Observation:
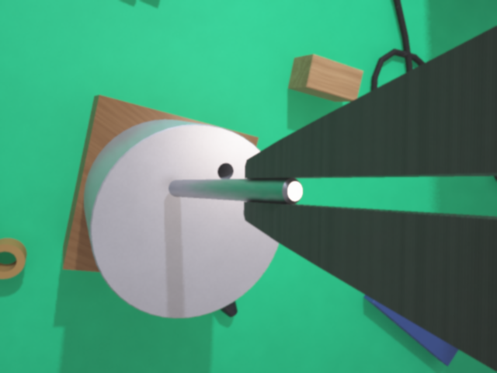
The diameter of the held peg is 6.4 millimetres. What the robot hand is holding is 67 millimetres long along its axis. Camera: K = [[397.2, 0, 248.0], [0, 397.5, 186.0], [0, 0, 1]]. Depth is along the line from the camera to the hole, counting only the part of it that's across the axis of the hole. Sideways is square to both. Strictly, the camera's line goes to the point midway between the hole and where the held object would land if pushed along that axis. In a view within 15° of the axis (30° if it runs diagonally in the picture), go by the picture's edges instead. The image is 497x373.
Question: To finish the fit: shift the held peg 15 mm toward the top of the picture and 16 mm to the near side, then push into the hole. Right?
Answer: Not yet. That move goes the wrong way. Tilt the held peg's rear end 13.7 deg toward the bottom of the picture and 4.4 deg to the near side, pivoting on its tip. Shift the held peg 15 mm toward the top of the picture and 16 mm to the far side. Then slide it straight in.

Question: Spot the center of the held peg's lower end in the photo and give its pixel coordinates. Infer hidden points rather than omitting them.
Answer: [175, 188]

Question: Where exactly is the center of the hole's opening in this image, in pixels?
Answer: [225, 171]

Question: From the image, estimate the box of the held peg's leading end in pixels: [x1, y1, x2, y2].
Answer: [169, 182, 180, 194]

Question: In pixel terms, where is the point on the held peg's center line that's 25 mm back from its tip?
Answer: [208, 189]

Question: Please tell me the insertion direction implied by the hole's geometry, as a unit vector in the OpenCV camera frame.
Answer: [-0.42, -0.19, 0.89]

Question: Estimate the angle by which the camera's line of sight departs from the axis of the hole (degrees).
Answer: 23.2

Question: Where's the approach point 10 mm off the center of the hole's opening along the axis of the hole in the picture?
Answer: [235, 175]

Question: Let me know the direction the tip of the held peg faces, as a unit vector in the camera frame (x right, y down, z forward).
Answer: [-0.57, -0.01, 0.82]

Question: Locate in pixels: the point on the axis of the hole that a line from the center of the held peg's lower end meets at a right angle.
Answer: [228, 172]

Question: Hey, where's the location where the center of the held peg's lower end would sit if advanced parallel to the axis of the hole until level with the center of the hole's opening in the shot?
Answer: [173, 186]
